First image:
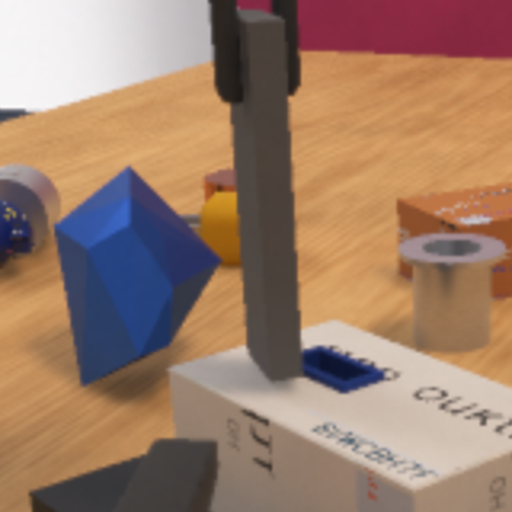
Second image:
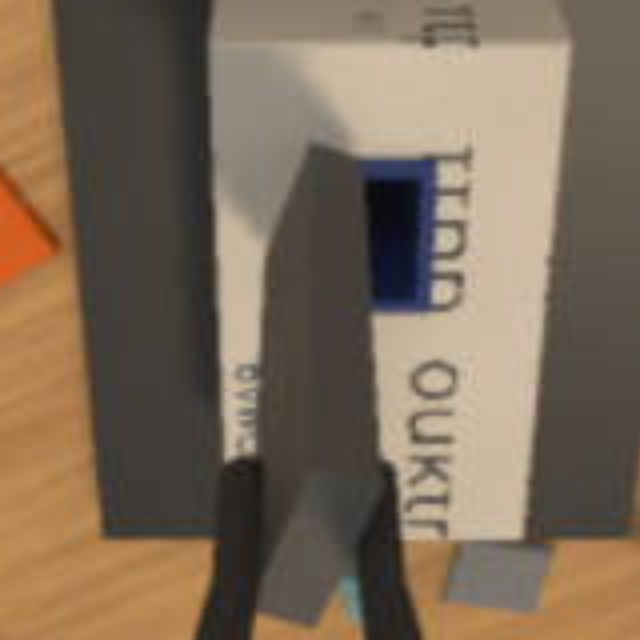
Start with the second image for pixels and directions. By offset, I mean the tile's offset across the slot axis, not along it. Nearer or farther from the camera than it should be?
nearer
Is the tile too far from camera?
No
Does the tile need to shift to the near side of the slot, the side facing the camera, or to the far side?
far
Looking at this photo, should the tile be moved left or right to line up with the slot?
It should be moved right.
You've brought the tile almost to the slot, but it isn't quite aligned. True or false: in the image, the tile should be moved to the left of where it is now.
False
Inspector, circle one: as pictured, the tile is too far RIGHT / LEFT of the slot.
Left
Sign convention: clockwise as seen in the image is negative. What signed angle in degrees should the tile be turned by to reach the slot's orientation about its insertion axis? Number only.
20
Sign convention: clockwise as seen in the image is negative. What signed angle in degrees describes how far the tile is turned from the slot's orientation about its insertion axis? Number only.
-20
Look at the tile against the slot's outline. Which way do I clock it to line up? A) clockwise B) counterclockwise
B
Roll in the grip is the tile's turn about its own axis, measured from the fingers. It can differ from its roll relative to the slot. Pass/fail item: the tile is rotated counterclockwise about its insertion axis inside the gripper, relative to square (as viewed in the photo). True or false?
False
